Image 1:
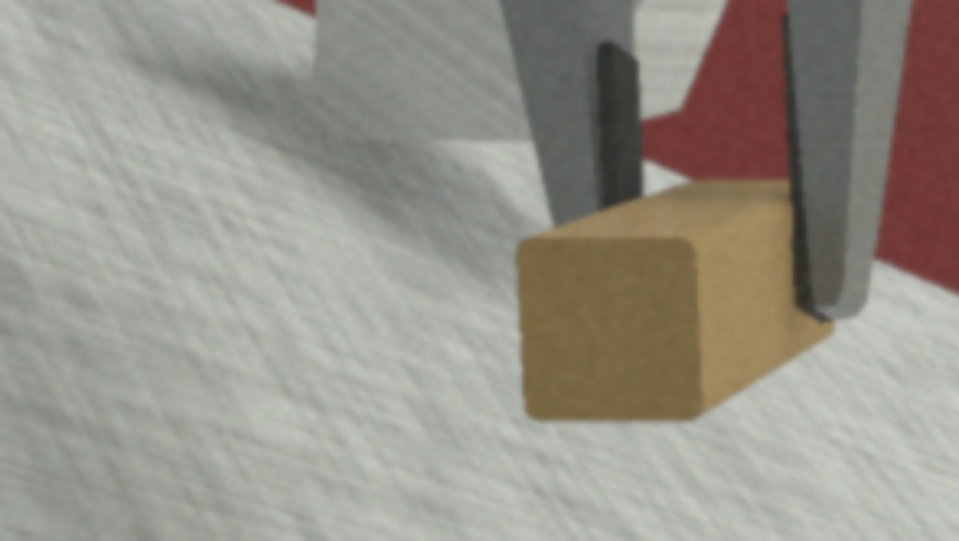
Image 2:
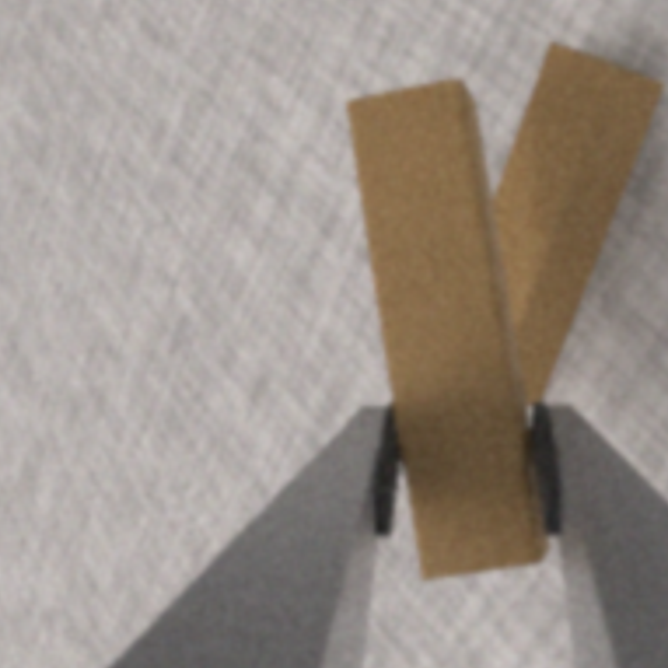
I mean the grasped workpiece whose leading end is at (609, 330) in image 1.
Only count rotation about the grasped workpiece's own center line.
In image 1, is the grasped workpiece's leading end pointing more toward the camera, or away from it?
Toward
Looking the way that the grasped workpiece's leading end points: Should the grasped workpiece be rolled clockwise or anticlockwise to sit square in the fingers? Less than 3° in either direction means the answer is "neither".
Clockwise
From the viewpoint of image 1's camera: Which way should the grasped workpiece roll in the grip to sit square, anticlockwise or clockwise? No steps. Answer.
Anticlockwise
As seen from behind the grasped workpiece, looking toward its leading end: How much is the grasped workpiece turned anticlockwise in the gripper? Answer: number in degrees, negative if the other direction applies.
8
